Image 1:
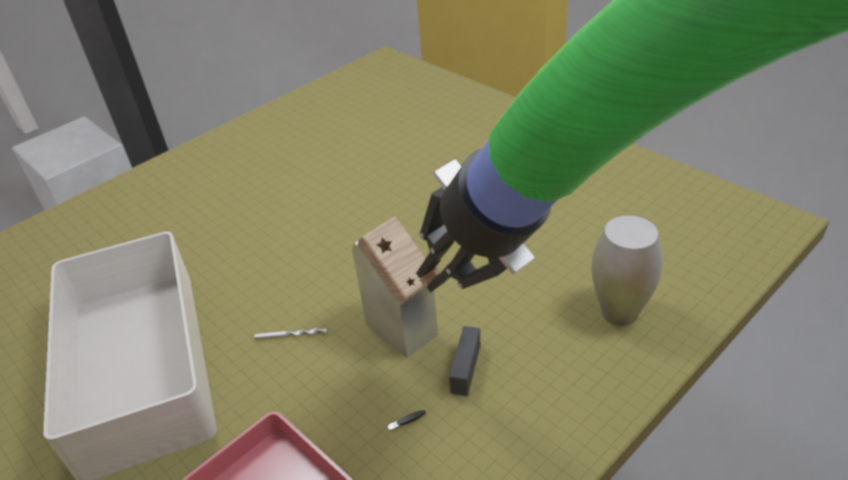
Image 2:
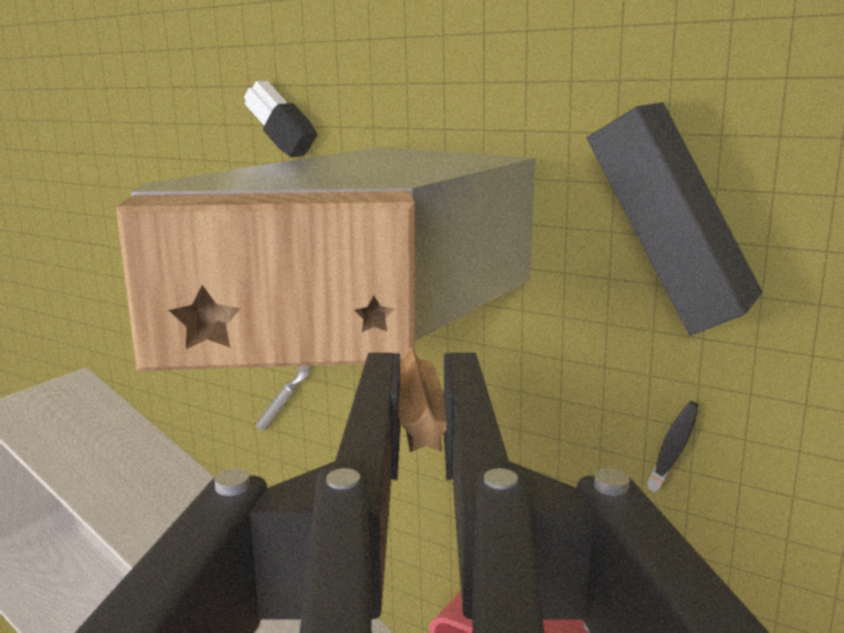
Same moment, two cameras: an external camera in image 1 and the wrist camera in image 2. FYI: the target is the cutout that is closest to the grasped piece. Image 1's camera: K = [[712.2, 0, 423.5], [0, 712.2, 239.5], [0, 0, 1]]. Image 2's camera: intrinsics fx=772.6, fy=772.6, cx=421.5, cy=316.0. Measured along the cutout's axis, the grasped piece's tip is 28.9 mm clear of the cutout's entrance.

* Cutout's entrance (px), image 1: [410, 282]
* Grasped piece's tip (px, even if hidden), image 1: [423, 281]
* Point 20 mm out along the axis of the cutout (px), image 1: [418, 275]
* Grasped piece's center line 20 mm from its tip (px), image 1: [432, 275]
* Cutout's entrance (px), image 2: [374, 315]
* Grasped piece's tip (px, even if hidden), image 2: [410, 367]
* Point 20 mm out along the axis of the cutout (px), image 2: [376, 342]
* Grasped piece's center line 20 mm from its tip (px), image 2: [420, 405]
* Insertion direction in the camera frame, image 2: [-0.09, -0.32, 0.94]
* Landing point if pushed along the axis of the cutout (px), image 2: [402, 325]
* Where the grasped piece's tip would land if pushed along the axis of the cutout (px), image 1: [413, 289]
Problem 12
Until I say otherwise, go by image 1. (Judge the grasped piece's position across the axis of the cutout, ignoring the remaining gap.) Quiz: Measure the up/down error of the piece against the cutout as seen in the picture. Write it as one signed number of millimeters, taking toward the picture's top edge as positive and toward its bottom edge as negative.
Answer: -7.5 mm
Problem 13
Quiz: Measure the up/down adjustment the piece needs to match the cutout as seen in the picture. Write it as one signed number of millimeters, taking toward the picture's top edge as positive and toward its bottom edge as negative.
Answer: +7.5 mm
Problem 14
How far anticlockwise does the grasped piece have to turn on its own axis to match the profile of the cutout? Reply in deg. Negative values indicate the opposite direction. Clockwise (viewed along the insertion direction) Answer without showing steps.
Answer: 2
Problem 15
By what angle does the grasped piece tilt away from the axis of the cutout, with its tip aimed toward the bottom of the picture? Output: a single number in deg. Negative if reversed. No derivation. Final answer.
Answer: -1
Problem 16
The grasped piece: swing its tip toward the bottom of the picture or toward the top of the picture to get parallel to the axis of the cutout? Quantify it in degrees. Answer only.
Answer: Down, 1 degree
